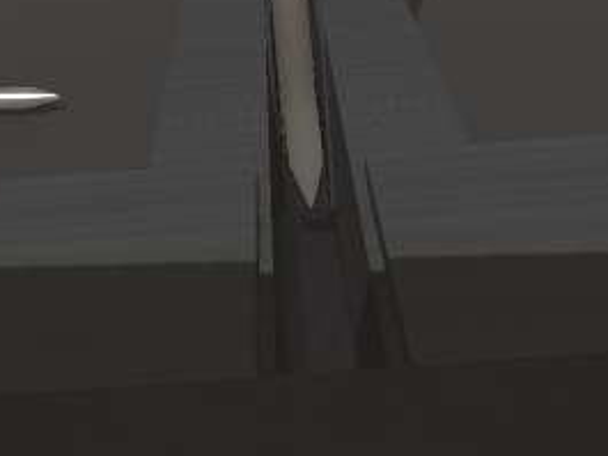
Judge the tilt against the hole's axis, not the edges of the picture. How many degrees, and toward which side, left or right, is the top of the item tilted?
1.6 degrees, left

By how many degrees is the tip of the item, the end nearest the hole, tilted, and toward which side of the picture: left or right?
1.6° to the right

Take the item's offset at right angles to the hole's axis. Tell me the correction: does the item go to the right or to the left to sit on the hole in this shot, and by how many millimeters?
To the right, 1.2 millimeters

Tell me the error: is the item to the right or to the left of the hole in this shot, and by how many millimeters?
To the left, 1.2 millimeters

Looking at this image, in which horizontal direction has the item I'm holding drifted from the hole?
To the left.
